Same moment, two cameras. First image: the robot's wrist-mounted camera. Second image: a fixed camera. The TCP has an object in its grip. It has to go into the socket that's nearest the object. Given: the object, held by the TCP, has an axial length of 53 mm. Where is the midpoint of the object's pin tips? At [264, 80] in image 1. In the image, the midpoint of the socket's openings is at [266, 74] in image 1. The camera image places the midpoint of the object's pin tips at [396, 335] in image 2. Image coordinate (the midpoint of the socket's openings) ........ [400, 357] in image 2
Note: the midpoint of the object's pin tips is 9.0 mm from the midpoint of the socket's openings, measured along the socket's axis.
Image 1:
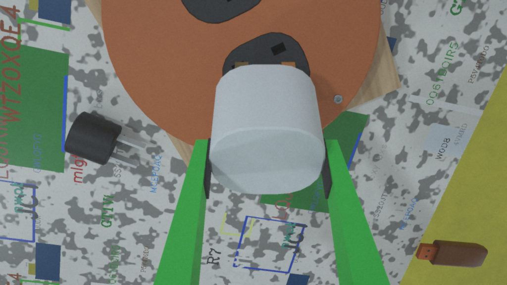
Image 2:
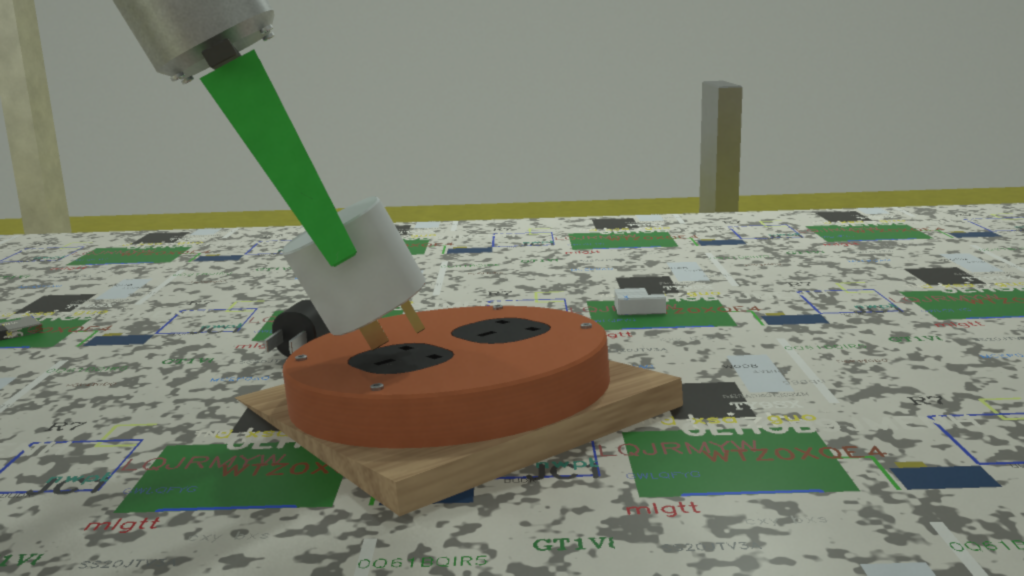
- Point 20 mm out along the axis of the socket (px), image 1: [267, 86]
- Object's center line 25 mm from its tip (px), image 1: [265, 115]
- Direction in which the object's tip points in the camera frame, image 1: [0.00, -0.75, 0.66]
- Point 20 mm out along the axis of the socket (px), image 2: [395, 310]
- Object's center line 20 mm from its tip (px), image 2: [372, 294]
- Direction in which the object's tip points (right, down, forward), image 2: [0.46, 0.85, 0.26]
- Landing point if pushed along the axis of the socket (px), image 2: [399, 357]
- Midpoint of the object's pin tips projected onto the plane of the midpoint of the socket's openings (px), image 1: [263, 75]

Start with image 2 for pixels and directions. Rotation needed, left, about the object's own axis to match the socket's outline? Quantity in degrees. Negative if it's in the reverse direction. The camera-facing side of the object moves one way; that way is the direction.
-24.8

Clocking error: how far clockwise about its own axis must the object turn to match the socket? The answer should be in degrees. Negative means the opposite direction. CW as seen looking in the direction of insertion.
-24.8

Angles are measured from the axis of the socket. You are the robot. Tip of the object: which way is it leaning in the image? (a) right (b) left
a

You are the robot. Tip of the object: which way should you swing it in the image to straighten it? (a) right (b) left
b

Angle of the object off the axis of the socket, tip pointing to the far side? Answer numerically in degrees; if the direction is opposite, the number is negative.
+1.6
